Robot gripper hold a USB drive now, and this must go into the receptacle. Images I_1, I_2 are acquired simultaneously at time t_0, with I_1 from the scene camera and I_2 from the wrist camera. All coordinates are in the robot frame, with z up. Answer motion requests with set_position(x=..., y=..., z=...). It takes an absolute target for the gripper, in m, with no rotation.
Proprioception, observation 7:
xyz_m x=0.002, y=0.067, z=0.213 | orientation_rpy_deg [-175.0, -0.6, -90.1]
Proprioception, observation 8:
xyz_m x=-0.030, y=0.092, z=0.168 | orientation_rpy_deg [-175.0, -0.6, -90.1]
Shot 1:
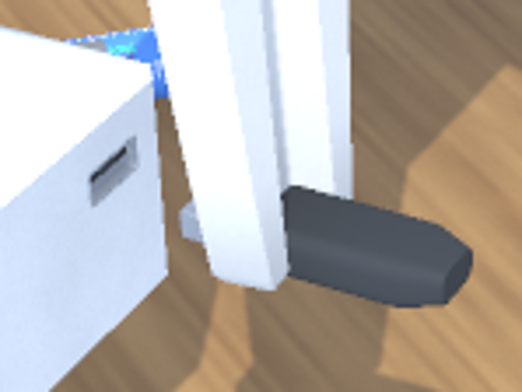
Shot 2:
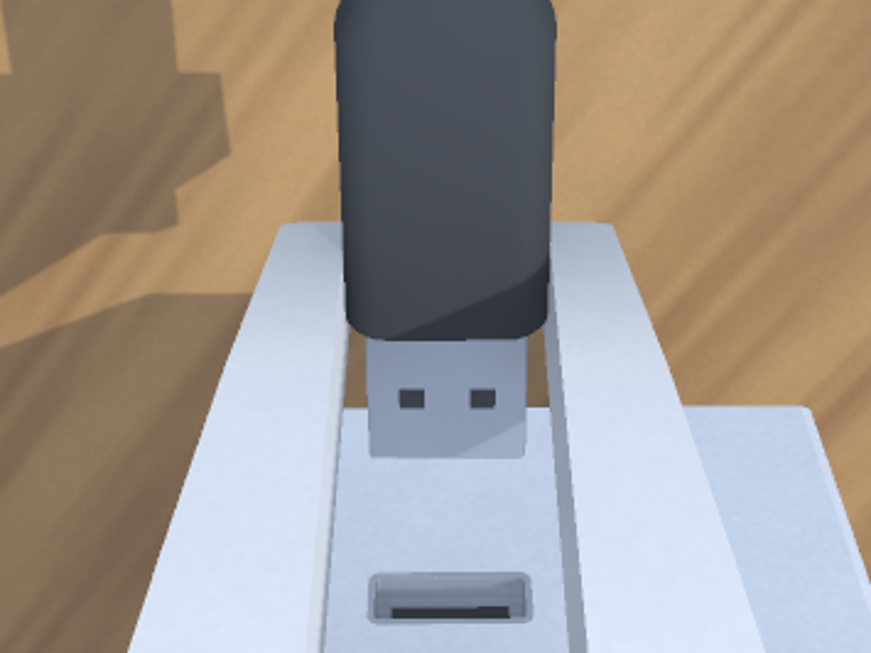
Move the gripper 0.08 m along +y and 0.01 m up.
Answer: set_position(x=-0.030, y=0.172, z=0.178)
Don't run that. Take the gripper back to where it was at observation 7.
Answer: set_position(x=0.002, y=0.067, z=0.213)
